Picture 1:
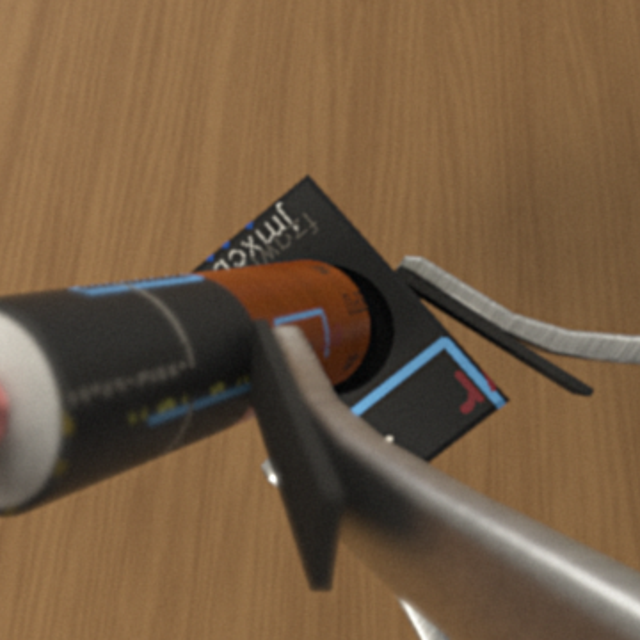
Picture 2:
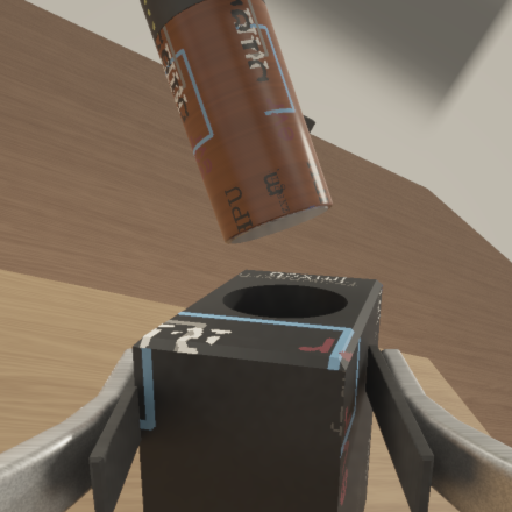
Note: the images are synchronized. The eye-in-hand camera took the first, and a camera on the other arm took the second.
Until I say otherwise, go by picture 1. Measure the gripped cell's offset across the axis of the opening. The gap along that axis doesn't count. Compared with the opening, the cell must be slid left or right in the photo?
Right

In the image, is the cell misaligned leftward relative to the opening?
Yes

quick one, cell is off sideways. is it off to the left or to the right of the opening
to the left

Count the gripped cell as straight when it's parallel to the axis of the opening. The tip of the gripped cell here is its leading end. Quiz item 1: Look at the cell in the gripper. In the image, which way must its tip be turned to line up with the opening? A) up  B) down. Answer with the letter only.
B

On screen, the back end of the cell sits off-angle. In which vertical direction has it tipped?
Down

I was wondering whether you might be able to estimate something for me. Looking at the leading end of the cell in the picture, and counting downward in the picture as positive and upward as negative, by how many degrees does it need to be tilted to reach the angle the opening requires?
+8°

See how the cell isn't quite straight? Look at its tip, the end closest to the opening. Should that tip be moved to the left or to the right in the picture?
Left

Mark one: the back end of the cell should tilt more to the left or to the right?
right

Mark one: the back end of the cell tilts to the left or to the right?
left
